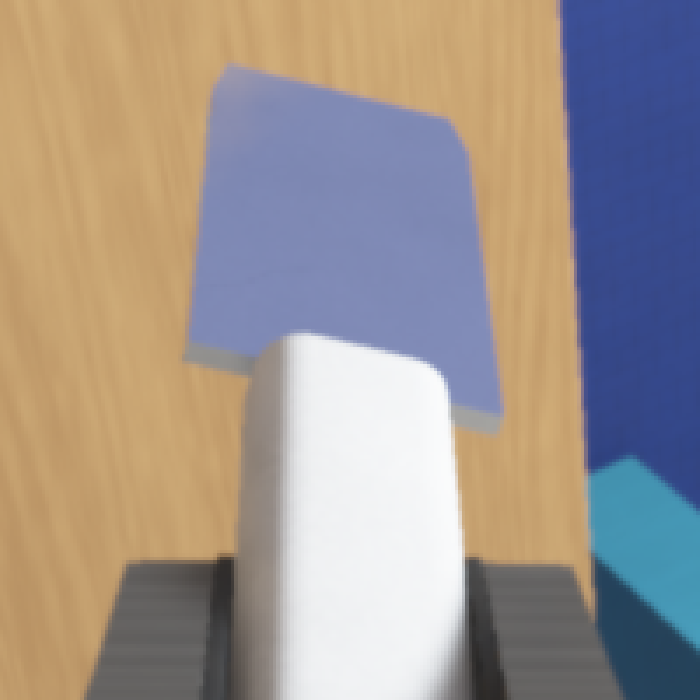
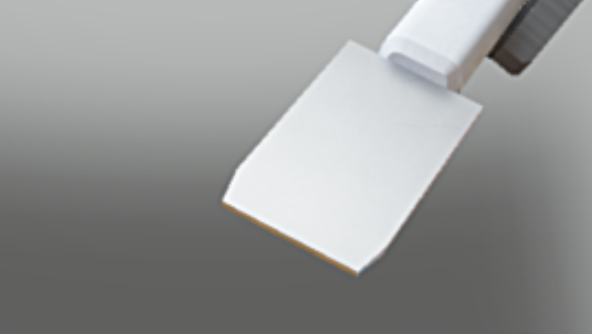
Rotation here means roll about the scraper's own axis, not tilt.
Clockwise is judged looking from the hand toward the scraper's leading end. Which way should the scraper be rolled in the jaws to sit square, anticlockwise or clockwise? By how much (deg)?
15° anticlockwise
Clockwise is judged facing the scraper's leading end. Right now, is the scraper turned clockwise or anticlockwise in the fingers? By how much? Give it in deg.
15° anticlockwise
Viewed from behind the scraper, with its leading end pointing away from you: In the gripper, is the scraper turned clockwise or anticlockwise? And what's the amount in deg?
15° clockwise
